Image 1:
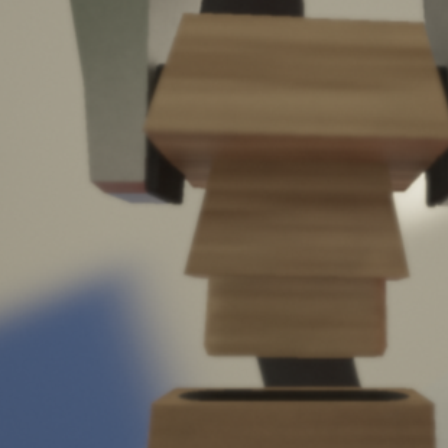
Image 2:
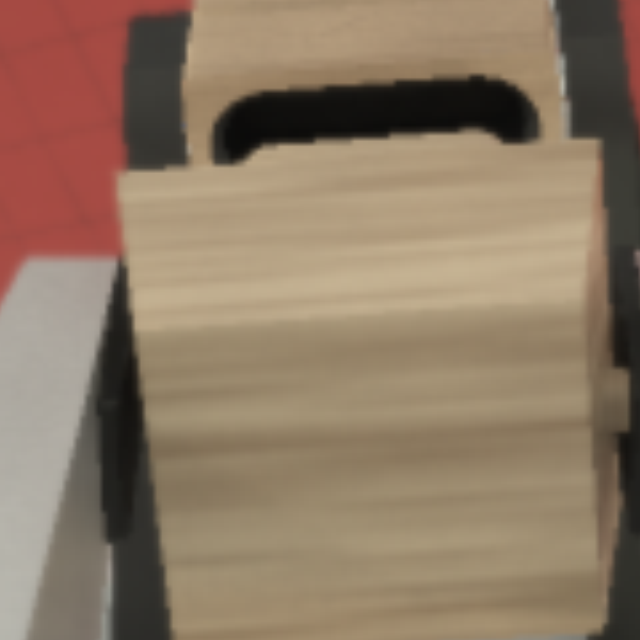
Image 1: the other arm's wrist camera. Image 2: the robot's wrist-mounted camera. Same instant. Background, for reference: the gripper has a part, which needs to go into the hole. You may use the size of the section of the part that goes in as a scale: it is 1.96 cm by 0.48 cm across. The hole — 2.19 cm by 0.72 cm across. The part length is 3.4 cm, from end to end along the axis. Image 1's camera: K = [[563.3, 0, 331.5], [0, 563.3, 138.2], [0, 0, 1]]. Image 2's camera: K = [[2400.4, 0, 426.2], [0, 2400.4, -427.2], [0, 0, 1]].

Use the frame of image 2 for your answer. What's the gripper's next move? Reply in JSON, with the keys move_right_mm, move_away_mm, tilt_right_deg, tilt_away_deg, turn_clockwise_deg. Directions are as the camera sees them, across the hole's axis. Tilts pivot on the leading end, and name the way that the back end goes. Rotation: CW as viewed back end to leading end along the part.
{"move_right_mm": 0.0, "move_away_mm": 0.1, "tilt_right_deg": 0, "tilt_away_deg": 0, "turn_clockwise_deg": 0}
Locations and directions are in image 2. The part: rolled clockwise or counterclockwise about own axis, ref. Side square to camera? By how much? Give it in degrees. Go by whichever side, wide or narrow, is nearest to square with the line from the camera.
Counterclockwise, 4.5 deg
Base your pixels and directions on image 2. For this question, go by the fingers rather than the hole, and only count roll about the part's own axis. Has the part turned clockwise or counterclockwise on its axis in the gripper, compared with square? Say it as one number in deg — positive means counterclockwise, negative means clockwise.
+4.1
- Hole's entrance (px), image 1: (295, 395)
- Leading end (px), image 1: (296, 355)
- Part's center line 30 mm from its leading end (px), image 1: (302, 91)
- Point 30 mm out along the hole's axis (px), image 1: (302, 120)
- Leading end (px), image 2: (375, 167)
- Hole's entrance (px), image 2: (375, 139)
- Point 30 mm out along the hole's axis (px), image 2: (375, 402)
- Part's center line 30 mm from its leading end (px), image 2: (374, 443)
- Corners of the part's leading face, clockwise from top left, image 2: (242, 147), (502, 128), (506, 185), (248, 204)
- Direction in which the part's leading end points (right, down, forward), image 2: [-0.02, -0.30, 0.95]
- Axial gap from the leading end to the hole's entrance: 3.8 mm
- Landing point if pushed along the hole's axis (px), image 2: (375, 138)
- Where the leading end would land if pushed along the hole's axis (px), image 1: (295, 395)
